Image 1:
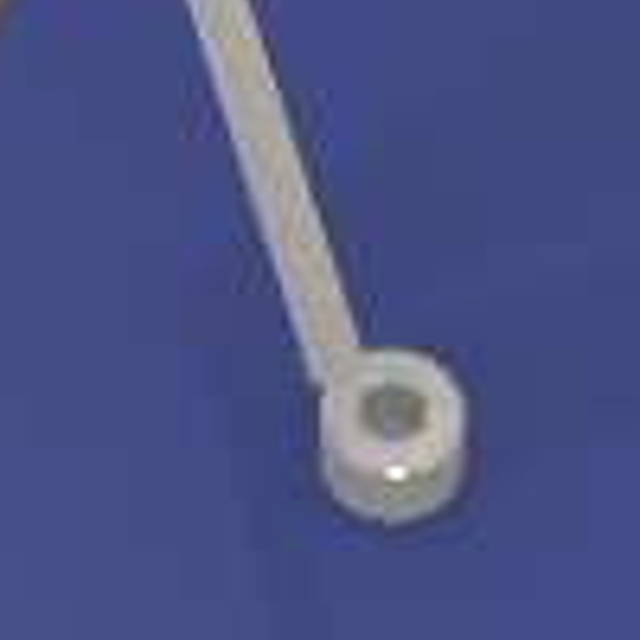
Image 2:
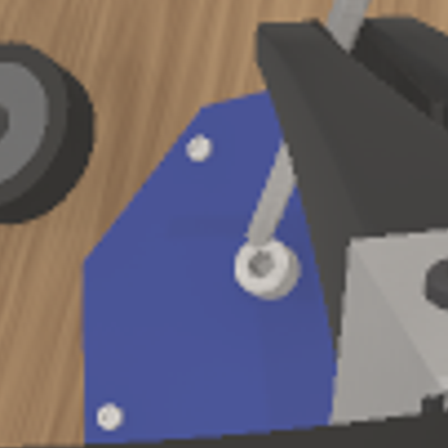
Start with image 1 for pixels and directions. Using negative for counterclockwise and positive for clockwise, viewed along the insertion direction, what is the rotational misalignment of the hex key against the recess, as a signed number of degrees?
-12.7°
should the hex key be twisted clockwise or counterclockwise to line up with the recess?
clockwise
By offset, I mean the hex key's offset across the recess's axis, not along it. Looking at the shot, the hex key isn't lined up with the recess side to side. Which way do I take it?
Right
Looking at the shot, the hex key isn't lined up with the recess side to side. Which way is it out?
Left
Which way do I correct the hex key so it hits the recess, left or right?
right
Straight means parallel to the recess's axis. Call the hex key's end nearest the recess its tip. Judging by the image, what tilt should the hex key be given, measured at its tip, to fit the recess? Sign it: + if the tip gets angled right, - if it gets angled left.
-17.6°
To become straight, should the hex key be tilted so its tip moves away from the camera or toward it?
It should be tilted so its tip moves away from the camera.
